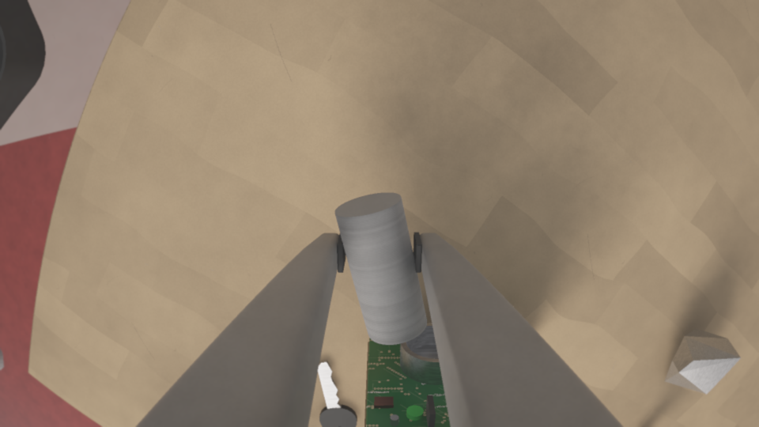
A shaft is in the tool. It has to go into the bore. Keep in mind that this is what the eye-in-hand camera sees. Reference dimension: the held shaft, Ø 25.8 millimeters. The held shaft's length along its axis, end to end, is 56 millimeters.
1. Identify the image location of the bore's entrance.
(435, 341)

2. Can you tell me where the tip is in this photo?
(397, 326)

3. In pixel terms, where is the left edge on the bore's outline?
(406, 340)

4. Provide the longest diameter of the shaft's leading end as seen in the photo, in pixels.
60 px

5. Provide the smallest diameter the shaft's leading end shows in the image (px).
33 px

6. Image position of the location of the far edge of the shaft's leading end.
(399, 310)

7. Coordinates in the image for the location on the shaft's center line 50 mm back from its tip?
(371, 218)

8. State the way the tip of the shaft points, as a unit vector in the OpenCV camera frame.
[0.22, 0.93, 0.31]

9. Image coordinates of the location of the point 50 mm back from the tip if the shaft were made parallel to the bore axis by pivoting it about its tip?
(399, 214)

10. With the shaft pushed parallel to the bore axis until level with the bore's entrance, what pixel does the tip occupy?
(397, 341)

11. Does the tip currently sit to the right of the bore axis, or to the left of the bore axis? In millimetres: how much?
Left, 17 mm

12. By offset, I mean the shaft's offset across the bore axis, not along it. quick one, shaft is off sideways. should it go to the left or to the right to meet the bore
to the right

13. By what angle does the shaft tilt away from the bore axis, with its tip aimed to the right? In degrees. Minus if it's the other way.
12

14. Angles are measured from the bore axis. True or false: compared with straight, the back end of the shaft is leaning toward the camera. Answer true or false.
true

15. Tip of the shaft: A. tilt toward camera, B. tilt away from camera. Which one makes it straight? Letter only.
A

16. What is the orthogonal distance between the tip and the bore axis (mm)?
17 mm
